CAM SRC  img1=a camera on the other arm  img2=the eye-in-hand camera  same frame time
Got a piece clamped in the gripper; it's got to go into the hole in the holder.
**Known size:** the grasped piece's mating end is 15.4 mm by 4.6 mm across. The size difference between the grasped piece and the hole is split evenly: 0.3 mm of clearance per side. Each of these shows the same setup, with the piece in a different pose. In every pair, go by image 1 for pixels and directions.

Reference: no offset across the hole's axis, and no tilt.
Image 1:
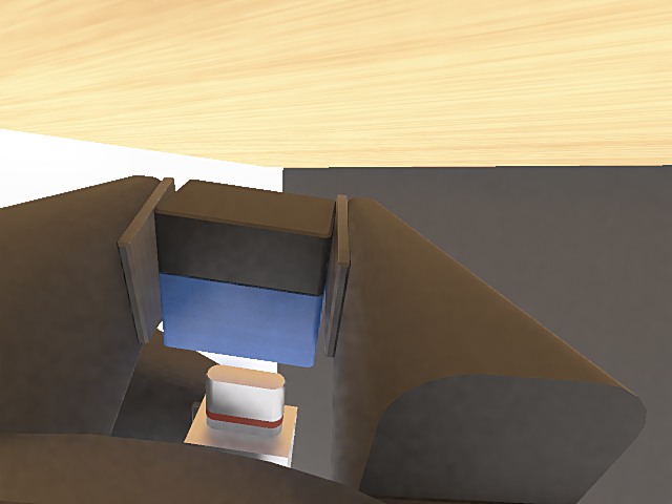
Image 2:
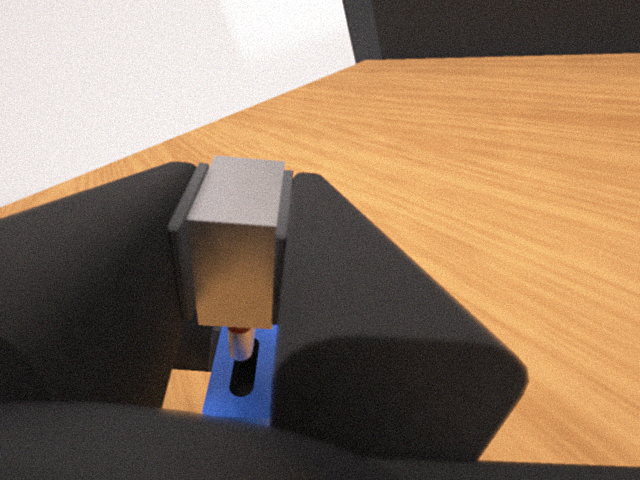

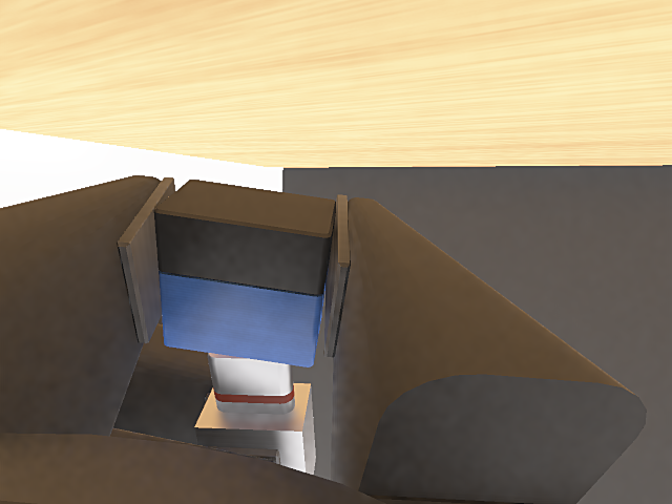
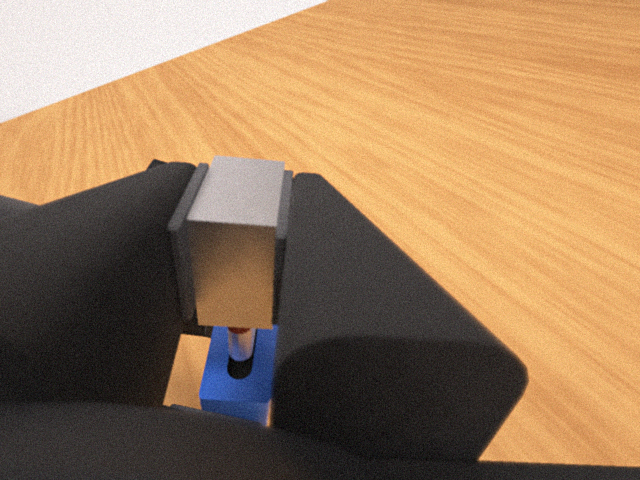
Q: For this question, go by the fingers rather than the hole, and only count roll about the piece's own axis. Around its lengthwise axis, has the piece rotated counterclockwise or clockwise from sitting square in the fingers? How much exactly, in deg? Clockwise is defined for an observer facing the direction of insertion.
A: 0°
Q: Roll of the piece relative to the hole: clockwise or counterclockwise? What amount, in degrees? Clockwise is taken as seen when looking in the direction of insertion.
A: 0°
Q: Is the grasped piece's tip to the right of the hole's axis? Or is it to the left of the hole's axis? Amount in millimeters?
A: right, 0.2 mm
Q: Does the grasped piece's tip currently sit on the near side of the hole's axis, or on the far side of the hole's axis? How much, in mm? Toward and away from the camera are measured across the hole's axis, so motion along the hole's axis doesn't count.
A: far side, 0.1 mm
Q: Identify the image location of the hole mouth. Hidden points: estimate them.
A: (248,330)
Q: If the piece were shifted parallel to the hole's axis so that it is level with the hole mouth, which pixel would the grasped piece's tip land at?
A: (249,329)
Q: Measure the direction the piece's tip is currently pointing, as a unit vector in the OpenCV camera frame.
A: [-0.03, -0.91, -0.42]
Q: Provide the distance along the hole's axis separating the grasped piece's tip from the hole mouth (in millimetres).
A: 4.9 mm

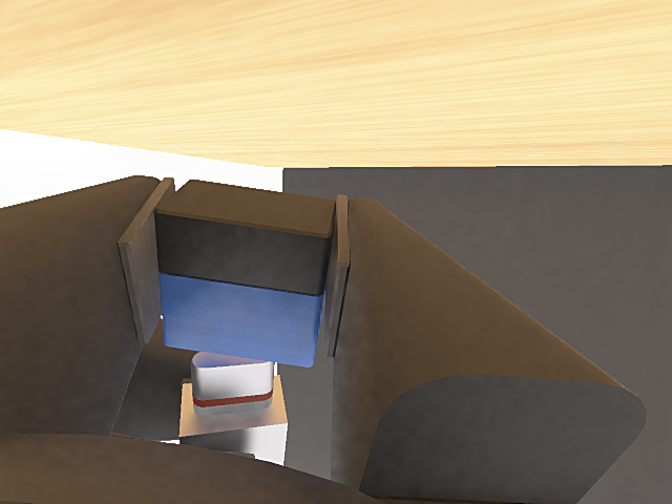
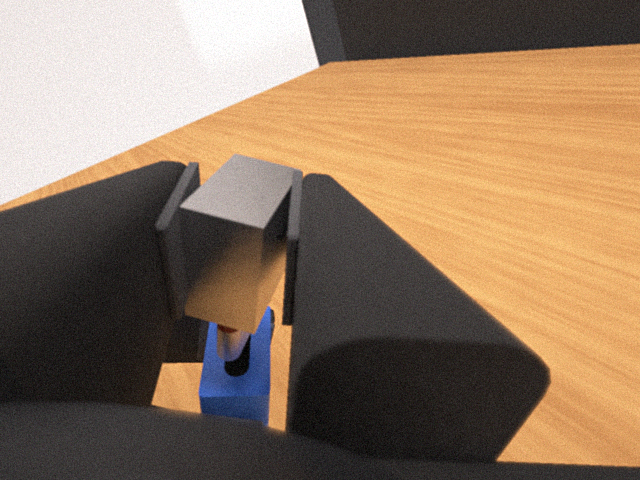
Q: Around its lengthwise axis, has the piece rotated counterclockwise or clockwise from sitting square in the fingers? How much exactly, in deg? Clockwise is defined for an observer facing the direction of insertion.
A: clockwise, 14°
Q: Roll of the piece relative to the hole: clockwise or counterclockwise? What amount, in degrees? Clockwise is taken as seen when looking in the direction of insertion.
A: clockwise, 18°
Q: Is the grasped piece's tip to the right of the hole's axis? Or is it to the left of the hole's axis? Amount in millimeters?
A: left, 2.4 mm
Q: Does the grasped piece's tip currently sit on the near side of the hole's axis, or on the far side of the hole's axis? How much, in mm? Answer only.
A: far side, 1.0 mm
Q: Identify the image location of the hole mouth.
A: (248,330)
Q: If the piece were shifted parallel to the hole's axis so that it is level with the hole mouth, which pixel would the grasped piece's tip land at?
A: (234,326)
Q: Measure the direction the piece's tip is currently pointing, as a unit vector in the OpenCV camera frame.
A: [0.12, -0.85, -0.52]
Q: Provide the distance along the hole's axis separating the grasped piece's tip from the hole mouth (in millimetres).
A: 7.1 mm

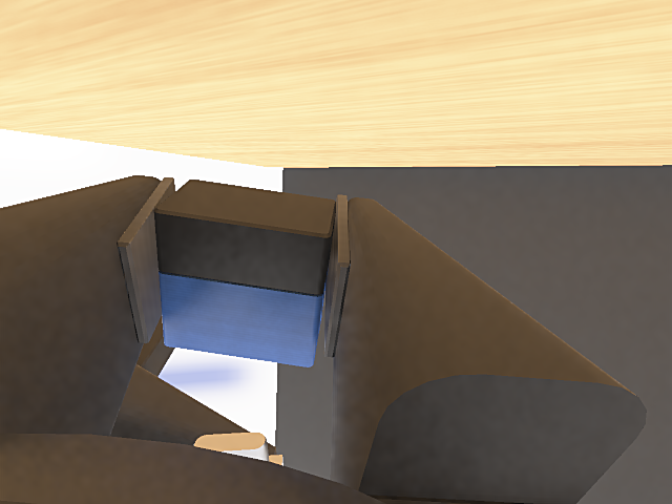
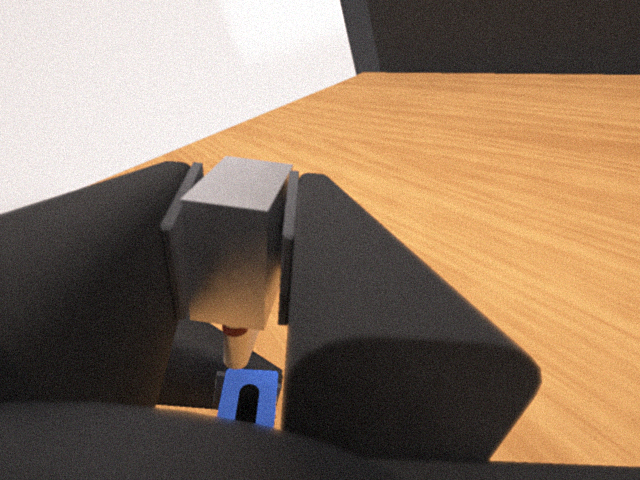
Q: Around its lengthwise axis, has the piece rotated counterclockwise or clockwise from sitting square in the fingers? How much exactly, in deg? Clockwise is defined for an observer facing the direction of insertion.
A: clockwise, 8°
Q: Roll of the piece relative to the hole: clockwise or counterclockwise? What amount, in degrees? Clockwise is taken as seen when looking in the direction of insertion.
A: clockwise, 8°
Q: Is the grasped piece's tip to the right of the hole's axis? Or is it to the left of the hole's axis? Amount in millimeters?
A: left, 2.8 mm
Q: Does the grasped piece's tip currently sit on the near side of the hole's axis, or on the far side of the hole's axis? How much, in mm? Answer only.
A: far side, 0.8 mm
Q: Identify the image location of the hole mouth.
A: (248,330)
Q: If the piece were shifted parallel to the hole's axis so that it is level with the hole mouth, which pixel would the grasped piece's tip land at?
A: (232,327)
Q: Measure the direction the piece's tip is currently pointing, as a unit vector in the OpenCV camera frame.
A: [0.00, -0.89, -0.46]
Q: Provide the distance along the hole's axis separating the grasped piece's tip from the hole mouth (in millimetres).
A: 30.4 mm
